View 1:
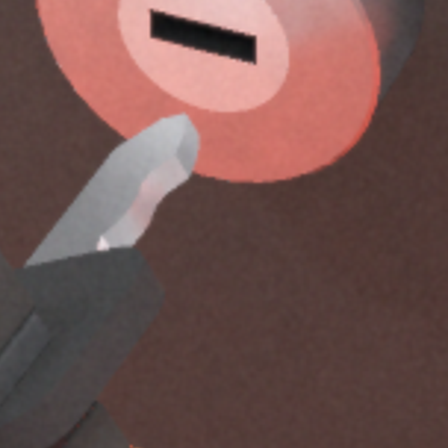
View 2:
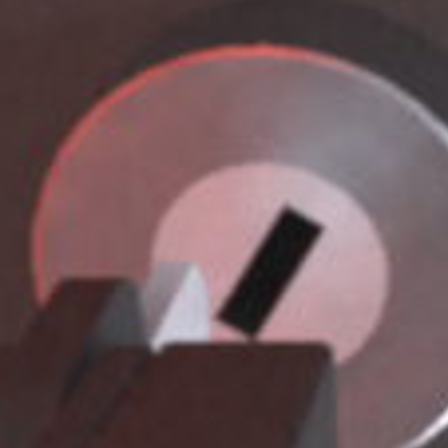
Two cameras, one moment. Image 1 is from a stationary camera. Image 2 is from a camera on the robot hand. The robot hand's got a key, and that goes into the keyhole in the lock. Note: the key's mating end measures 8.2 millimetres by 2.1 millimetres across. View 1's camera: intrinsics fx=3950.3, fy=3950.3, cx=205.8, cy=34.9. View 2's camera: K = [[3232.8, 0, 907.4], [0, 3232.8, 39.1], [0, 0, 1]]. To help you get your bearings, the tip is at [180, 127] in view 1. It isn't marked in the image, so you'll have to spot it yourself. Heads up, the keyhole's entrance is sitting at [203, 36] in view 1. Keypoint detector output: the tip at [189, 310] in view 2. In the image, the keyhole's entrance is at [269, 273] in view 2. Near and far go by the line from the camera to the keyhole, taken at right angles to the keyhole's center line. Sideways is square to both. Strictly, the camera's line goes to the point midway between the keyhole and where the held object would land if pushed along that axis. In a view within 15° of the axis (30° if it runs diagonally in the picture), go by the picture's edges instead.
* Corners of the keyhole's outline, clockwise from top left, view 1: [149, 8], [257, 35], [256, 65], [150, 37]
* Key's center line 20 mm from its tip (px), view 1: [59, 285]
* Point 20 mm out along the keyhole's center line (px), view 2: [200, 417]
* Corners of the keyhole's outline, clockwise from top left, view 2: [284, 203], [326, 227], [254, 341], [213, 318]
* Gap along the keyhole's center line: 7.3 mm
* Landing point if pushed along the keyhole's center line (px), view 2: [215, 261]
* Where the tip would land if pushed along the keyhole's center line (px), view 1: [216, 71]
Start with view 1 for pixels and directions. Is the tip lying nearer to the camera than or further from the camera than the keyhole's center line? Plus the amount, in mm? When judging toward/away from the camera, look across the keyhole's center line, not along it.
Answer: Further, 2.3 mm
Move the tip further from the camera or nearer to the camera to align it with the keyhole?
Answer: Nearer
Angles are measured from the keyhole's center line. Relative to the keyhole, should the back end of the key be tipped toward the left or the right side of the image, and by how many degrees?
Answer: Toward the right side, 2.9 degrees
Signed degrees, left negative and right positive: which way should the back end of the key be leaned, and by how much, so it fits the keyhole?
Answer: +2.9°
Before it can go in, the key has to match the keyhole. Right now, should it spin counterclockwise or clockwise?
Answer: clockwise
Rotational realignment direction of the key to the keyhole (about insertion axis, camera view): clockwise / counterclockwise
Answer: clockwise
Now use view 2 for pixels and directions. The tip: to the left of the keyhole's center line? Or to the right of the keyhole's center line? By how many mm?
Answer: Left, 3.2 mm
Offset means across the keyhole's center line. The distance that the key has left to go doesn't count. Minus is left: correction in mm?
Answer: 3.2 mm
